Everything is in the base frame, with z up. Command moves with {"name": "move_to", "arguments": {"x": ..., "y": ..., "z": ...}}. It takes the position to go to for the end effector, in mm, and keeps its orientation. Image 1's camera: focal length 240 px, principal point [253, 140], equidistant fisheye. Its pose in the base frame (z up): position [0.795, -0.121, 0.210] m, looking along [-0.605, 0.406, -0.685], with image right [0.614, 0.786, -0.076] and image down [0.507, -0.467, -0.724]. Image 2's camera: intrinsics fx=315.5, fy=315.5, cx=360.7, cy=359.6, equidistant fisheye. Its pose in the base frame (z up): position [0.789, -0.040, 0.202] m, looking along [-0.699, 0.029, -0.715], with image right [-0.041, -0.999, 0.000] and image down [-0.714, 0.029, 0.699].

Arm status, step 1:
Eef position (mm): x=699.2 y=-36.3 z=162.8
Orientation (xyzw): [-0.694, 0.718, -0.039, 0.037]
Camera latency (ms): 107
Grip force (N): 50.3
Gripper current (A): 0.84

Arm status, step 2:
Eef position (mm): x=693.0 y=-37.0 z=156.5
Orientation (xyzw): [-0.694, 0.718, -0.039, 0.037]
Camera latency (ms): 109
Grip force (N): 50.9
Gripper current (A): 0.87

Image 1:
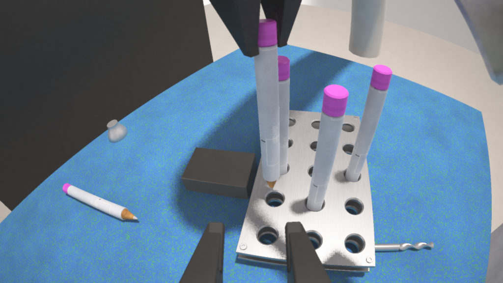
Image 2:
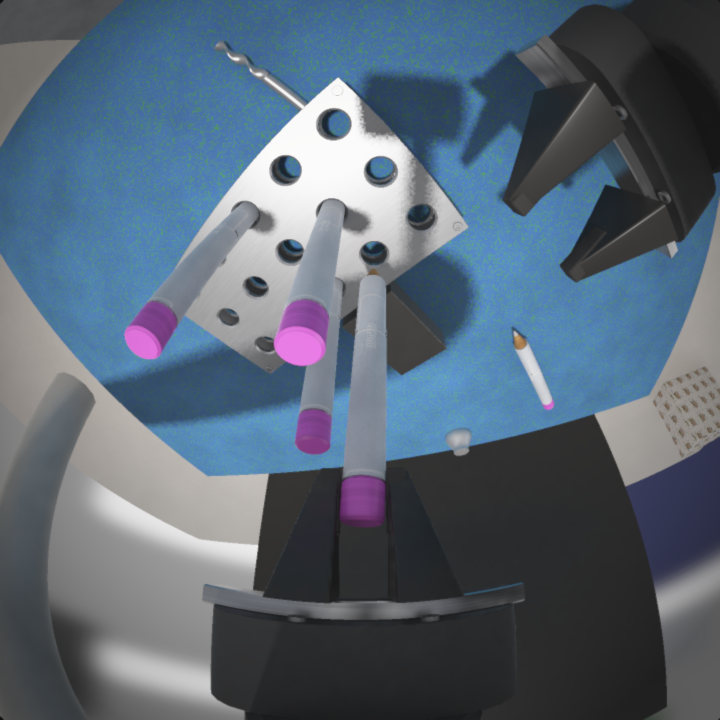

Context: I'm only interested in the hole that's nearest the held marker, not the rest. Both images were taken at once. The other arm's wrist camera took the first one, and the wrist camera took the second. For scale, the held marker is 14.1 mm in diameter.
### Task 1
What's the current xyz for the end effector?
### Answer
x=693.0 y=-37.0 z=156.5
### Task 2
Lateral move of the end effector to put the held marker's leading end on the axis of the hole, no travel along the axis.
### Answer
{"name": "move_to", "arguments": {"x": 697.8, "y": -37.8, "z": 156.5}}
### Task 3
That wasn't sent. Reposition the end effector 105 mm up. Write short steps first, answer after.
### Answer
Now at x=693.0 y=-37.0 z=156.5
Move by x=0.0 y=0.0 z=105.0
x: 693.0 + 0.0 = 693.0
y: -37.0 + 0.0 = -37.0
z: 156.5 + 105.0 = 261.5
Answer: {"name": "move_to", "arguments": {"x": 693.0, "y": -37.0, "z": 261.5}}
